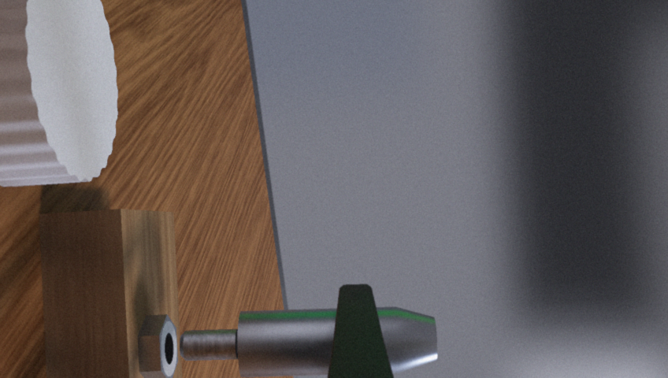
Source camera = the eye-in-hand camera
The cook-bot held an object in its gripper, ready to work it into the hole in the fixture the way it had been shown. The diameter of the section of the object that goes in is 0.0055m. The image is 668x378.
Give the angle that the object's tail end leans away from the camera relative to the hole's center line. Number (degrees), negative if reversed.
+5

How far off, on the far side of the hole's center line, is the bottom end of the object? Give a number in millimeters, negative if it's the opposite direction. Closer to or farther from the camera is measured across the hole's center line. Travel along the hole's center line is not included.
-5.0

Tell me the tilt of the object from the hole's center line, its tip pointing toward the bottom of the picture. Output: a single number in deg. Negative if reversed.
-1

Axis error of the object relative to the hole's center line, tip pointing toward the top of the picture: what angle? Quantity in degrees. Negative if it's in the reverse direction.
+1
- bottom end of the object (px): (181, 345)
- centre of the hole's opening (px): (169, 348)
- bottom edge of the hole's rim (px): (169, 364)
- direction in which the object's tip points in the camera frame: [-1.00, 0.03, 0.01]
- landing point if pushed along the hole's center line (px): (161, 346)
